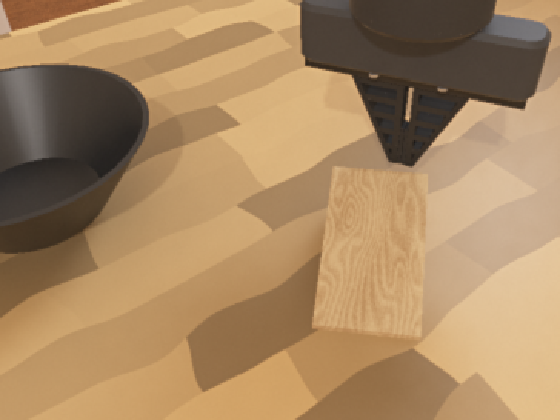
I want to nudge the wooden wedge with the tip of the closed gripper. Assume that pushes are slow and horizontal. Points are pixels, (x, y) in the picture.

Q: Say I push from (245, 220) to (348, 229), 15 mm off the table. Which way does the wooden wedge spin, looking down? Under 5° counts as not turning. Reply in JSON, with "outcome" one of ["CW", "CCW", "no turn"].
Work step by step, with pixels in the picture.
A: In the picture, it goes mostly right.
The center of mass is at (374, 237). Projected to the push's height, it's at (374, 232).
The push's line passes through the center of mass.
Pushing right, through the center of mass, slides it with almost no turn.
Answer: {"outcome": "no turn"}
